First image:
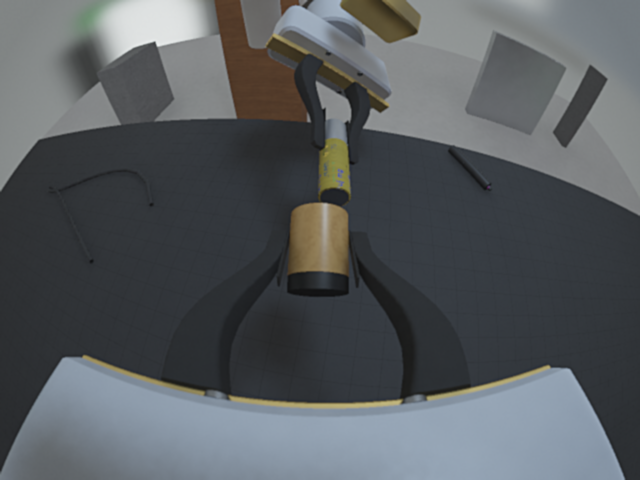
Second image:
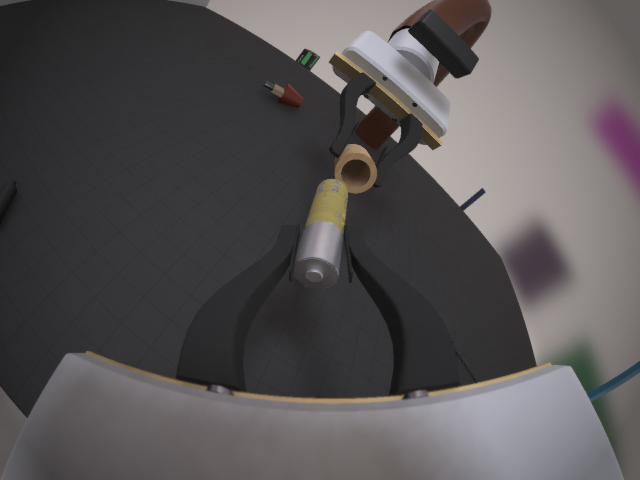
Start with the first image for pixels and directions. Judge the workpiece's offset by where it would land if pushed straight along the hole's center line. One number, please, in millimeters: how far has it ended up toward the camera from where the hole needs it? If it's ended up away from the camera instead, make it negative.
-14.3 mm

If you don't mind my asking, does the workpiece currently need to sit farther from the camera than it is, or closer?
closer

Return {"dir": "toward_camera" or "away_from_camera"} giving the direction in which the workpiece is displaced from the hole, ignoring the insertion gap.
{"dir": "away_from_camera"}

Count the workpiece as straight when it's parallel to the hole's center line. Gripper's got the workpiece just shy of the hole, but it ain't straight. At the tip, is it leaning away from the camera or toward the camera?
Toward

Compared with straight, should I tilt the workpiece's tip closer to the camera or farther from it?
Farther from the camera.

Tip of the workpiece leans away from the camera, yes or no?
No

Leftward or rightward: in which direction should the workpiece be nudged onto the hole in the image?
Leftward
